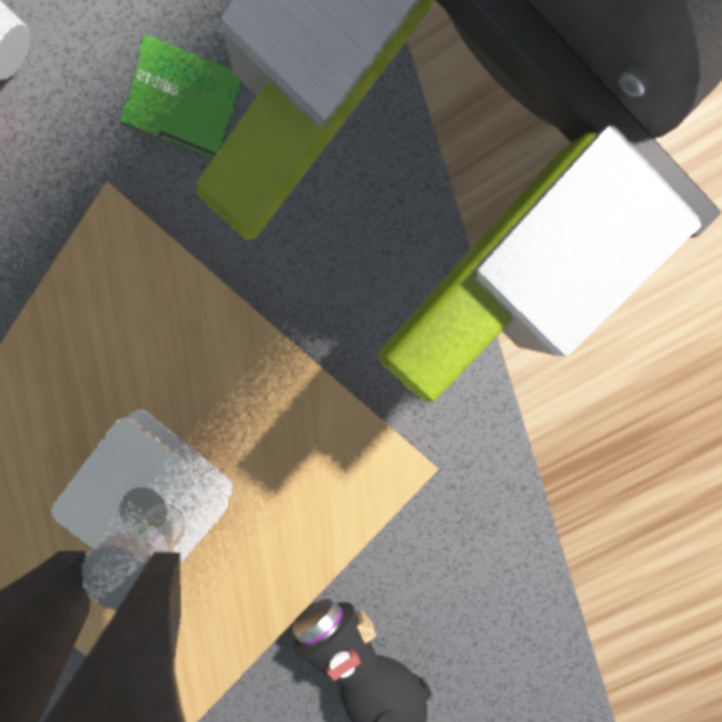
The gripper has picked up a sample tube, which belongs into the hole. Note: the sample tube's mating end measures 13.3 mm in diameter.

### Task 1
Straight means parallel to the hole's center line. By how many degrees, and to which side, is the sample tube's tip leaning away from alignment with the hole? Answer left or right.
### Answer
6 degrees, right

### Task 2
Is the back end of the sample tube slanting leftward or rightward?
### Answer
It slants leftward.

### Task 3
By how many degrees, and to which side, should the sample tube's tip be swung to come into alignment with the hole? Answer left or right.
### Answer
6 degrees, left

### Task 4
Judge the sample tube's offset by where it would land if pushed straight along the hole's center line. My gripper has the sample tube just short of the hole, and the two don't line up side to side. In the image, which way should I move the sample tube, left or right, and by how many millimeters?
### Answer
Left, 9 mm

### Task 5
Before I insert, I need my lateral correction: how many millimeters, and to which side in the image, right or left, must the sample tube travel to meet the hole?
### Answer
9 mm, left

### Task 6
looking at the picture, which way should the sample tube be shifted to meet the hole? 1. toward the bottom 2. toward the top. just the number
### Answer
2
